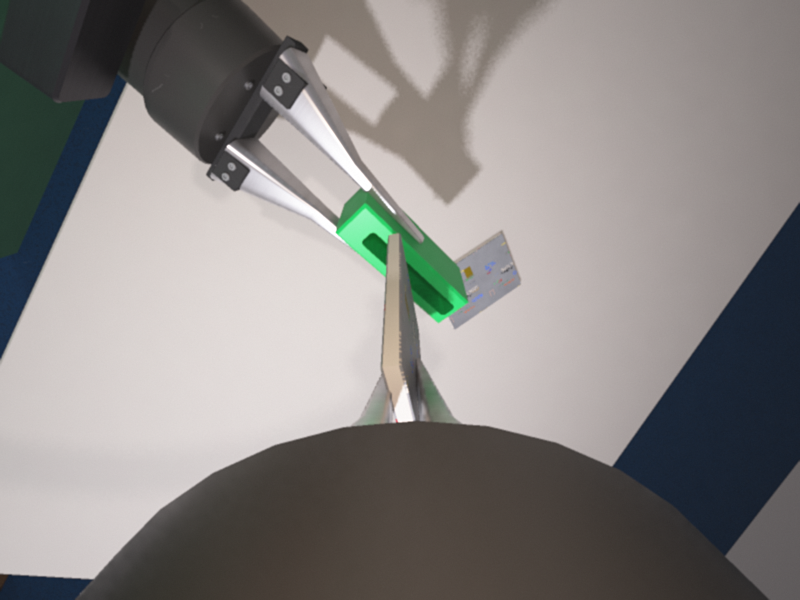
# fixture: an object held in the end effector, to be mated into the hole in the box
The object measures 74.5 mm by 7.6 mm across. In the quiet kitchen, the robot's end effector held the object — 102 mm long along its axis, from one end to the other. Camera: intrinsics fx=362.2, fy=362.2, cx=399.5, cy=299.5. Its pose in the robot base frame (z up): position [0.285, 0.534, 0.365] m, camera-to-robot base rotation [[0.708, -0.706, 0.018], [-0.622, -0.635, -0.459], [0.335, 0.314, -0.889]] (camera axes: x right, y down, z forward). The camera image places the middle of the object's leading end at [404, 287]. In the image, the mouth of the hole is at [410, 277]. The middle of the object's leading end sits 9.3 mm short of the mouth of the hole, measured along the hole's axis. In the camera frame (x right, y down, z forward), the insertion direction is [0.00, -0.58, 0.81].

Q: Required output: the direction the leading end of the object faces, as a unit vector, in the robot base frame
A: [0.42, 0.00, -0.91]
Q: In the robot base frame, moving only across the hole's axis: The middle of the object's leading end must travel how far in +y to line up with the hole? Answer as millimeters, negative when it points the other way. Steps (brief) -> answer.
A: Move right ≈ 4.0 mm, along [0.73, -0.59, 0.34]
Move away from the camera ≈ -1.9 mm, along [-0.53, -0.81, -0.25]
y: 4.0 × -0.59 + -1.9 × -0.81 = -0.8 mm
Answer: -0.8
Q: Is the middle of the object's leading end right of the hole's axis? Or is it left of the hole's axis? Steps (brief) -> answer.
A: Leading end at [404, 287], hole at [410, 277]
Gap along the axis ≈ 9.3 mm
Pushed straight in, it lands at [404, 279]
Its miss has a component of 6.2 px left
Scale that way ≈ 1.55 px/mm
Offset = 6.2 / 1.55 = 4.0 mm
Answer: Left
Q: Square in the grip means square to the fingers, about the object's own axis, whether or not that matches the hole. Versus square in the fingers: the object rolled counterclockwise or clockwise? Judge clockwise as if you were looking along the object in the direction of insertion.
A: Counterclockwise
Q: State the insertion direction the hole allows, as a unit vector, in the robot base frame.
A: [0.42, 0.00, -0.91]
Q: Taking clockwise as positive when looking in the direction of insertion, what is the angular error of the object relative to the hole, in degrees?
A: 34°
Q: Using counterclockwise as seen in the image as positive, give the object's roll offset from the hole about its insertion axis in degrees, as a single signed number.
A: -34
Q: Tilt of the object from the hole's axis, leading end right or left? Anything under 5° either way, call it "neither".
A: neither
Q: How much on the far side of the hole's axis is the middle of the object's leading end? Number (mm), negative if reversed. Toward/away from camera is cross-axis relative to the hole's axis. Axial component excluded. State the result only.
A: 1.9
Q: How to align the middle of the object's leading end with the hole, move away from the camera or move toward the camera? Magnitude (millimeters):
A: 1.9 mm toward
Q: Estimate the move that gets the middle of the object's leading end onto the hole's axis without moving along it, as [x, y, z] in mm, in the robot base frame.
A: [4.0, -0.8, 1.9]
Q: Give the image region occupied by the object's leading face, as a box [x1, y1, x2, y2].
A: [387, 233, 419, 333]
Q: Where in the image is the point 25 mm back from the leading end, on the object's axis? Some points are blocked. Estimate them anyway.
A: [405, 312]
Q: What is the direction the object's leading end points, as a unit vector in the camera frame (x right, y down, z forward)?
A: [0.00, -0.58, 0.81]
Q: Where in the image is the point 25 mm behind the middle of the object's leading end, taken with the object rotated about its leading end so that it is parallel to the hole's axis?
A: [405, 312]
